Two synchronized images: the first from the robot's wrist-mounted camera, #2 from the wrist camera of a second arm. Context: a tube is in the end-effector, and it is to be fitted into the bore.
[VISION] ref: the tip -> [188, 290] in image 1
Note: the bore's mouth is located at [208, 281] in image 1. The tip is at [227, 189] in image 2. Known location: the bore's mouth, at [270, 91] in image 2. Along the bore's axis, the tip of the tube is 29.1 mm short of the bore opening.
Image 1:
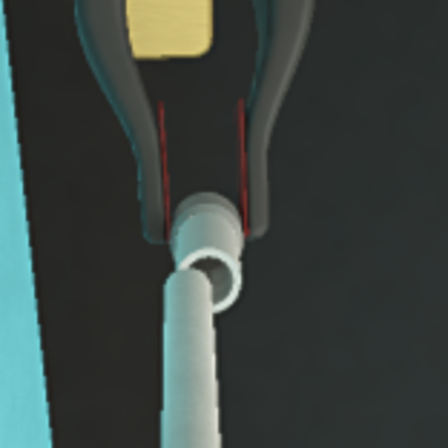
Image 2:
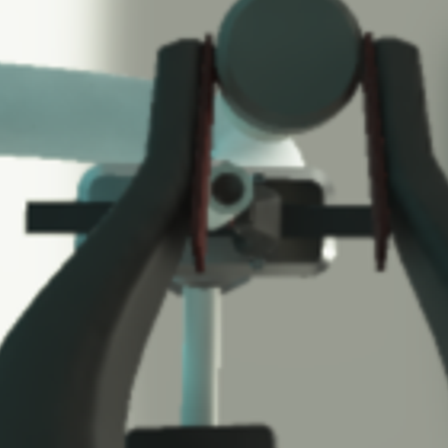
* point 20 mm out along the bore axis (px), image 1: [210, 326]
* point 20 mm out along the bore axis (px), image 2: [259, 112]
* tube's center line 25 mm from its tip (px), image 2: [222, 197]
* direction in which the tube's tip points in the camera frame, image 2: [0.12, -0.12, -0.99]
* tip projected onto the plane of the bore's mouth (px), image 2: [236, 175]
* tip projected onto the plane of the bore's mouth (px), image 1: [186, 225]
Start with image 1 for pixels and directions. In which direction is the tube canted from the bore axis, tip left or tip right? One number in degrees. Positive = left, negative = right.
0
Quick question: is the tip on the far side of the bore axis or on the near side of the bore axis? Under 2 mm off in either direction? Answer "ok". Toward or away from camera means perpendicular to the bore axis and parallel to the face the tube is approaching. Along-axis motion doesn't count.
near side
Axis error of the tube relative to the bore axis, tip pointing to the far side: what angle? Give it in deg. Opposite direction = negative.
0
